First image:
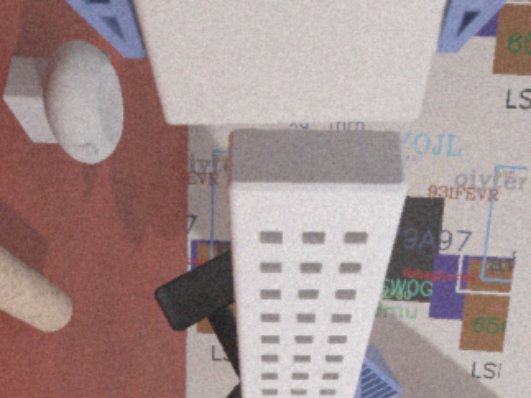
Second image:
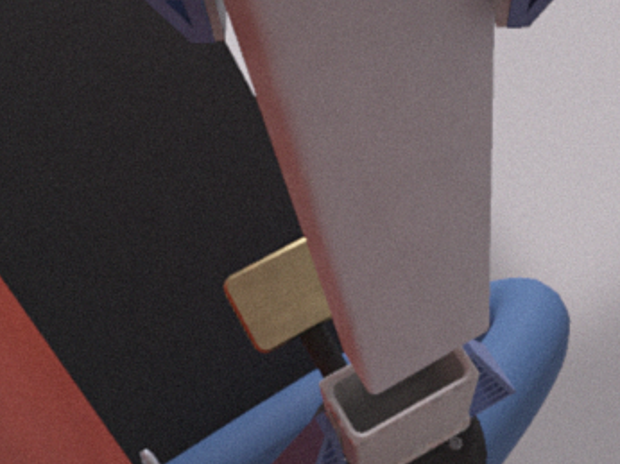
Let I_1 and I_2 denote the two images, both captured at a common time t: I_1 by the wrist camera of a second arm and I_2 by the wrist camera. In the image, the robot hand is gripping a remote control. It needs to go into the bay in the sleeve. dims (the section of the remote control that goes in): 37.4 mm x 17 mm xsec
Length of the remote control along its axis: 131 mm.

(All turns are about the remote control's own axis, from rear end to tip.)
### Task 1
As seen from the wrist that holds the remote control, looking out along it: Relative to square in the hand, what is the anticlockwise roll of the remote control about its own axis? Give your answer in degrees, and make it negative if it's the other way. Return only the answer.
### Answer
27
